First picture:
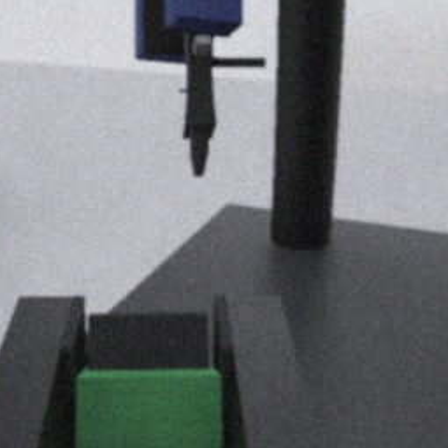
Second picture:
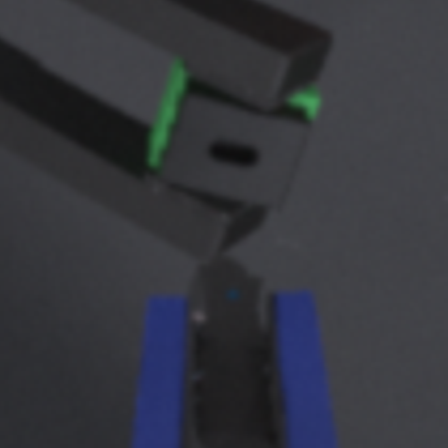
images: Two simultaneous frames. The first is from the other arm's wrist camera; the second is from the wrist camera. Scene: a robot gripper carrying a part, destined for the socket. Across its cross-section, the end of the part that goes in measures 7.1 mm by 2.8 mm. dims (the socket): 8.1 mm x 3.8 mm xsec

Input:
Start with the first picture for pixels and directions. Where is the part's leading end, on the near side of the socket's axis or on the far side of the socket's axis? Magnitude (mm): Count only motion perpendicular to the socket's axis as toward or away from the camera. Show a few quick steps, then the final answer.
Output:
The first picture: tip at (199, 174), socket at (148, 312)
The second picture: tip at (224, 259), socket at (234, 154)
Let g be the gap along the axis, d the offset away from the first picture's camera, and s the offset to the right in the first picture
s ≈ 8.1 mm
In the first picture it looks 21.1 mm out along the axis: 1.0 g = 21.1
In the second picture it looks -2.1 mm across the axis (right is positive): 0.93 d - 0.36 s = -2.1
Solving: g = 21.1 mm, d = 0.9 mm
Answer: 0.9 mm to the far side

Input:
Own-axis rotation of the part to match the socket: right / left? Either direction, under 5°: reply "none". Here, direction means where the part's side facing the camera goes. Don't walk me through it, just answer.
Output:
none

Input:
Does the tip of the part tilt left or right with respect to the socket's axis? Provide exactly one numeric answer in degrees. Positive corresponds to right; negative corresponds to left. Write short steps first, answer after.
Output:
Tip at (199, 174)
20 mm back along its center line: (199, 50)
If it were straight, that would be at (196, 49)
The difference has a component of 2.5 px right
At about 6.31 px/mm, that's 2.5 / 6.31 = 0.4 mm
Its tail end leans asin(0.4 / 20) = 1° that way, so its tip points left
Answer: -1

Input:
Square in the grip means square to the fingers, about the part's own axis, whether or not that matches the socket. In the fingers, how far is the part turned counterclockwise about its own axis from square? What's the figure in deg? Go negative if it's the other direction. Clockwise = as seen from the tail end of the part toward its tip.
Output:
-18
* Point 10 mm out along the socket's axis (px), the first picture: (147, 246)
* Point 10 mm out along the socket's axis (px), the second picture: (235, 181)
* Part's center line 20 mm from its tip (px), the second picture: (229, 336)
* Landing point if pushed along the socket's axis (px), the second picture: (222, 196)
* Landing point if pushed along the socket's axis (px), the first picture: (201, 311)

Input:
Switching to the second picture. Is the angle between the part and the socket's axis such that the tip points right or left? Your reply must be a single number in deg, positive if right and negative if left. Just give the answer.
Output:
-1

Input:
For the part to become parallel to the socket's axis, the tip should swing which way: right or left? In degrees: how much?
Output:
1° right

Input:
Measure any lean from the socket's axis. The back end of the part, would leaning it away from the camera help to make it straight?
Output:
No

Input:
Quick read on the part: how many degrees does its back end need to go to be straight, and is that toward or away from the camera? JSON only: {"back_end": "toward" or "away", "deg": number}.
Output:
{"back_end": "toward", "deg": 2}
